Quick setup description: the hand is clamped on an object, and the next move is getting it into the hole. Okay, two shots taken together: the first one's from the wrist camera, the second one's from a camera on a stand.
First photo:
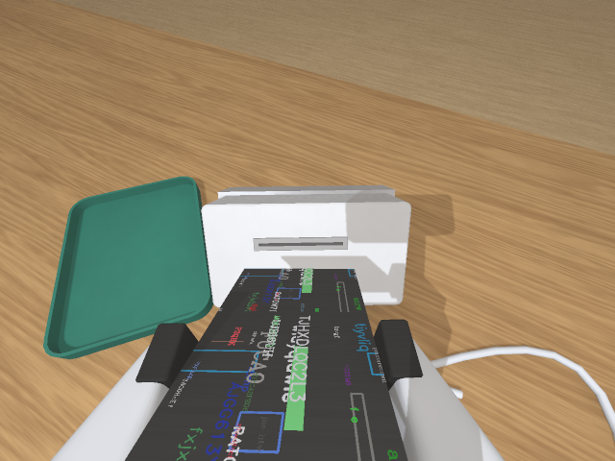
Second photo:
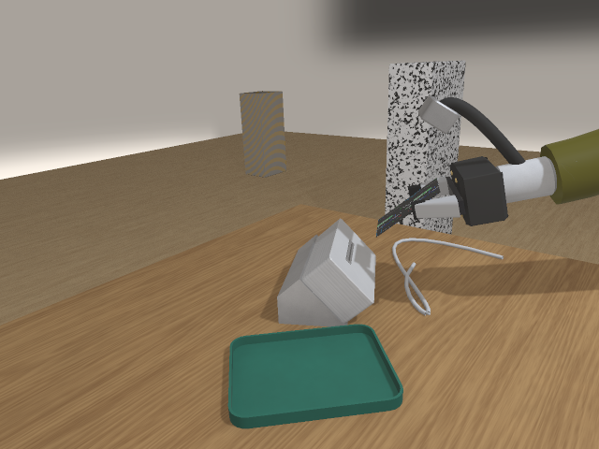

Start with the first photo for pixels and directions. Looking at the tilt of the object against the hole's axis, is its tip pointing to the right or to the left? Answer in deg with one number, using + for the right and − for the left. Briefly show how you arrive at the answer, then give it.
Tip at (299, 269)
50 mm back along its center line: (286, 340)
If it were straight, that would be at (293, 335)
The difference has a component of 6.9 px to the left
At about 3.24 px/mm, that's 6.9 / 3.24 = 2.1 mm
Its rear end leans asin(2.1 / 50) = 2° that way, so its tip points to the right
=> 2
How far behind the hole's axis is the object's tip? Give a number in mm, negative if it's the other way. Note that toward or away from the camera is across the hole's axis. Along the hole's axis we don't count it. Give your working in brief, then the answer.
The first photo: tip at (299, 269), hole at (300, 244)
The second photo: tip at (377, 228), hole at (350, 251)
Let g be the gap along the axis, d the offset away from the first photo's camera, and s the offset to the right in the first photo
s ≈ 0.1 mm
In the first photo it looks 12.3 mm out along the axis: 0.32 g + 0.95 d = 12.3
In the second photo it looks 41.6 mm out along the axis: 0.95 g + 0.05 d + 0.31 s = 41.6
Solving: g = 43.9 mm, d = -1.8 mm
=> -1.8
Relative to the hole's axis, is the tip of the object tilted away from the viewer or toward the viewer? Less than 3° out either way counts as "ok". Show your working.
If it were straight, the object would be seen about 24° from end-on
It's seen about 26° from end-on
Its rear end leans 26 - 24 = 2° away from the viewer, so its tip points toward the viewer
=> ok
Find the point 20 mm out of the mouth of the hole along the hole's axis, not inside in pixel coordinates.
(299, 255)
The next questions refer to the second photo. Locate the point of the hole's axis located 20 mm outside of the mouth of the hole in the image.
(363, 241)
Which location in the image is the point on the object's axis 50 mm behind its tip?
(411, 203)
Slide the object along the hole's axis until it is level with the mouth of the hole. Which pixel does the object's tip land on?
(349, 250)
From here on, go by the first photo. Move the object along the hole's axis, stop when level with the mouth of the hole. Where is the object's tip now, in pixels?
(301, 241)
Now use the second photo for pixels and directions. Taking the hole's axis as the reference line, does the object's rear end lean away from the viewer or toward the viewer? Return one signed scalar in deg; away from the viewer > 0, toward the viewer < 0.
-2
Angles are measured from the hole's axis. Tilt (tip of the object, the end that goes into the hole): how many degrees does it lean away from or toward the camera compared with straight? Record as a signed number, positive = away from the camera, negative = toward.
2°
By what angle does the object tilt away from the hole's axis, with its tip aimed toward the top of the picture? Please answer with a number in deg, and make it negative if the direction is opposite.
3
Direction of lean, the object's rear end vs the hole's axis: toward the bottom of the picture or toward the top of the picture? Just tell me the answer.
Down
